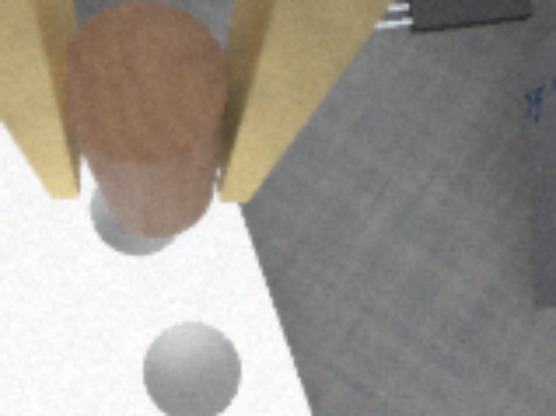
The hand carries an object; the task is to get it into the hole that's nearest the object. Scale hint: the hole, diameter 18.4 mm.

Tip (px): [158, 182]
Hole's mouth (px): [137, 208]
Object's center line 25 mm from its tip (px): [152, 144]
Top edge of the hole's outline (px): [137, 160]
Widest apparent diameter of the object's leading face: 113 px
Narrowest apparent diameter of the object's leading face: 110 px
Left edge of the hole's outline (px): [89, 208]
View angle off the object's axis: 11.9°
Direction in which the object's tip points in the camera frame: [0.06, 0.22, 0.97]
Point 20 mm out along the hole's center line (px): [137, 194]

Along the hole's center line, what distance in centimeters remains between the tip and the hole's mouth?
Unclear from nearly end-on: probably 2.30 to 4.20 cm. A look from the side would help.
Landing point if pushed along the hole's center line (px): [156, 204]

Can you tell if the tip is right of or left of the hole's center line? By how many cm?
0.35 cm right

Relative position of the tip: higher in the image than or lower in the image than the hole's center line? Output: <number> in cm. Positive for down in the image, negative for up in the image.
-0.07

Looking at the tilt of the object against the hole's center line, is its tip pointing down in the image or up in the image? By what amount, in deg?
3.4° down

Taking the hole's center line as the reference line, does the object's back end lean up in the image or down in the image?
Up
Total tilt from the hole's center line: 4.4°
